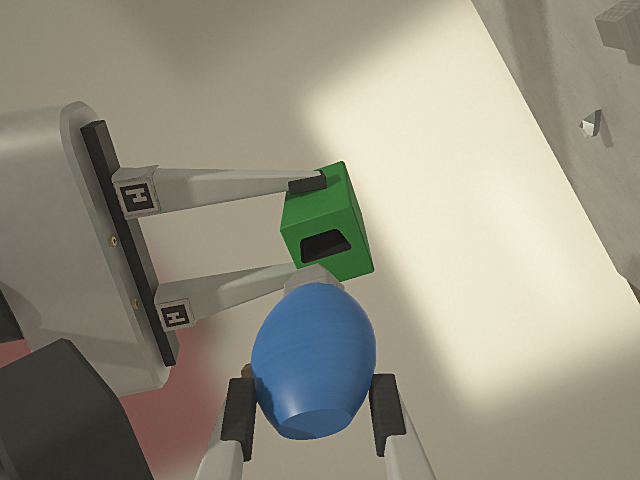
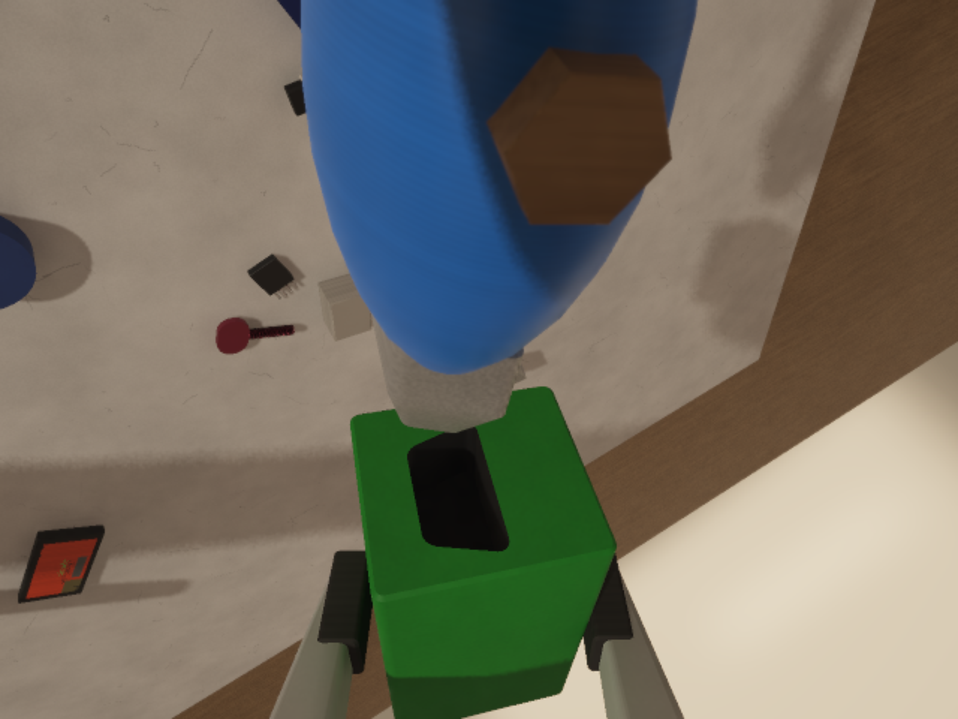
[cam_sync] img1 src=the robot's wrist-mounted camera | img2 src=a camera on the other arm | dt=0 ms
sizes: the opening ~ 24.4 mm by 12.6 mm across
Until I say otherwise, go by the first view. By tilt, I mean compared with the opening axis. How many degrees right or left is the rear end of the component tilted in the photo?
2° right.

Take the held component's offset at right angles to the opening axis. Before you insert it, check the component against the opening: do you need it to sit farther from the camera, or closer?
Farther

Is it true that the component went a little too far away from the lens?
No

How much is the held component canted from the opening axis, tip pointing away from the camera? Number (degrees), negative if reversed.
-7

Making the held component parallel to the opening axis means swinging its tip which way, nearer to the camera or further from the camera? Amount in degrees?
Further, 7 degrees

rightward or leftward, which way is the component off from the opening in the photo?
leftward

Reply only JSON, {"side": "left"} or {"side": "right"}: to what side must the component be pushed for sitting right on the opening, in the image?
{"side": "right"}
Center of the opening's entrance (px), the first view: (322, 245)
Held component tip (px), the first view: (310, 272)
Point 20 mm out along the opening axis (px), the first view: (323, 268)
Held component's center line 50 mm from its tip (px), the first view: (313, 379)
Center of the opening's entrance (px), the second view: (453, 487)
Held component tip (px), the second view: (422, 392)
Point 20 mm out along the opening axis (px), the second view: (454, 405)
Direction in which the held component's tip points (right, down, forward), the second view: [-0.17, 0.70, 0.69]
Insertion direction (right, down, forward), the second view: [-0.04, 0.70, 0.71]
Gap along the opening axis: 28 mm
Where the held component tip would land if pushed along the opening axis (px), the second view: (427, 514)
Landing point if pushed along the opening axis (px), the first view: (311, 238)

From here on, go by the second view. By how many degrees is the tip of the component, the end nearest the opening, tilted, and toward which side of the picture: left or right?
8° to the left

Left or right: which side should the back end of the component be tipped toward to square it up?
Left

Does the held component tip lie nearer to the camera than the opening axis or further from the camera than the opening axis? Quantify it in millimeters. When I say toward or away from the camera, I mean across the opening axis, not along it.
Nearer, 5 mm

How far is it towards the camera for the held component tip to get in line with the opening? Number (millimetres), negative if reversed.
-5
